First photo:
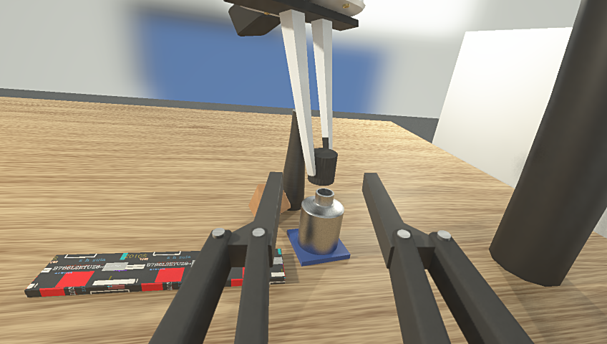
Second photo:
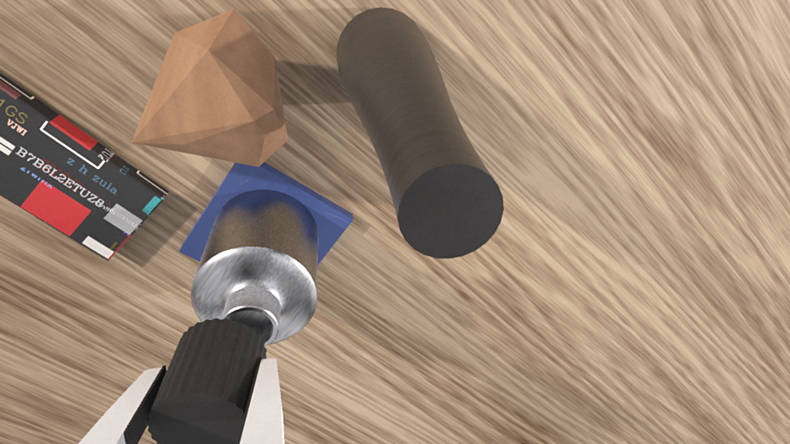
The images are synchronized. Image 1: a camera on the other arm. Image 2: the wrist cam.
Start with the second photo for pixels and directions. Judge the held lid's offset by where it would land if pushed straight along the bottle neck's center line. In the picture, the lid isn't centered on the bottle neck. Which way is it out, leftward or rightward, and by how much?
Leftward, 5 mm
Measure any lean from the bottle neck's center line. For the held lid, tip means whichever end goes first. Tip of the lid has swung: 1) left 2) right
2
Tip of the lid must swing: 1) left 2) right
1
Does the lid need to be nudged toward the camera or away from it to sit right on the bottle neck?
Away from it
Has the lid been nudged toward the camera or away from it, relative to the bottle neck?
Toward it
